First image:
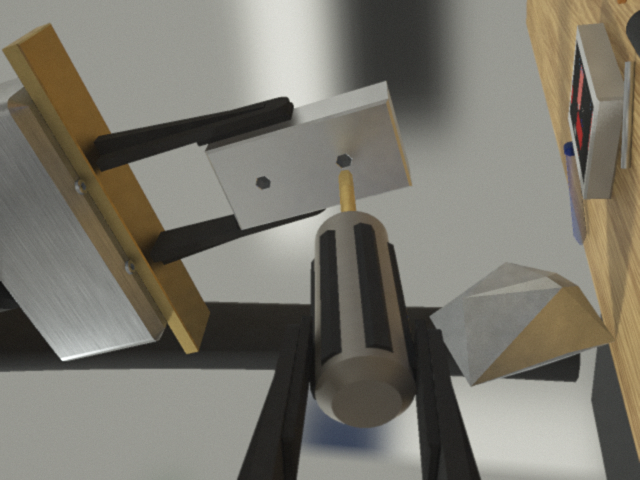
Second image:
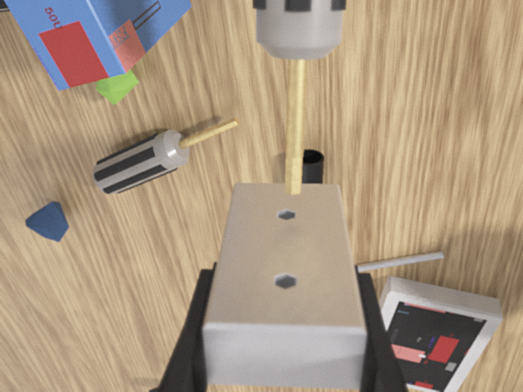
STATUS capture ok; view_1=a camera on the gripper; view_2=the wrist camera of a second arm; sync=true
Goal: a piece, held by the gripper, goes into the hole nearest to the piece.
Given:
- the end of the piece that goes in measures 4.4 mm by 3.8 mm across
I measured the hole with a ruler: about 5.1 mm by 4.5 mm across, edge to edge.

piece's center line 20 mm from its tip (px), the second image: [295, 116]

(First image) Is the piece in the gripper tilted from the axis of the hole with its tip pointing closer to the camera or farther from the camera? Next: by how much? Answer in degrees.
0°
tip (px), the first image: [345, 175]
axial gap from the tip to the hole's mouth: 7 mm
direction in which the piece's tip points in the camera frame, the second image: [-0.01, 0.90, 0.43]
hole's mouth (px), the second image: [286, 214]
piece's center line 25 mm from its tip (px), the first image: [349, 217]

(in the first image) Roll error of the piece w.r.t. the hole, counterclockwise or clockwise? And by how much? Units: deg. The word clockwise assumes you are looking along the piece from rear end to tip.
11° clockwise

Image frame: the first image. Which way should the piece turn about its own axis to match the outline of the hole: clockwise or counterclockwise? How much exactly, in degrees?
11° counterclockwise
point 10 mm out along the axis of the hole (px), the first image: [343, 176]
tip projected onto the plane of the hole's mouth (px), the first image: [345, 165]

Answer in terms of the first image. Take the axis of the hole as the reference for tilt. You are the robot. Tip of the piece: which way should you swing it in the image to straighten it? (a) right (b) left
a

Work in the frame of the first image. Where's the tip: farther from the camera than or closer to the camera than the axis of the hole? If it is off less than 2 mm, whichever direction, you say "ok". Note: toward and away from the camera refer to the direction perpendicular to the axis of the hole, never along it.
ok

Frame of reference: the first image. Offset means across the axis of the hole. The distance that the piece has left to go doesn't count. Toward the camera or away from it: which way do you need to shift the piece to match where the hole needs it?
Toward
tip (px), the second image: [292, 192]
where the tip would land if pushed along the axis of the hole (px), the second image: [292, 214]
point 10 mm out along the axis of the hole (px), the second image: [287, 180]
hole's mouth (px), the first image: [344, 161]
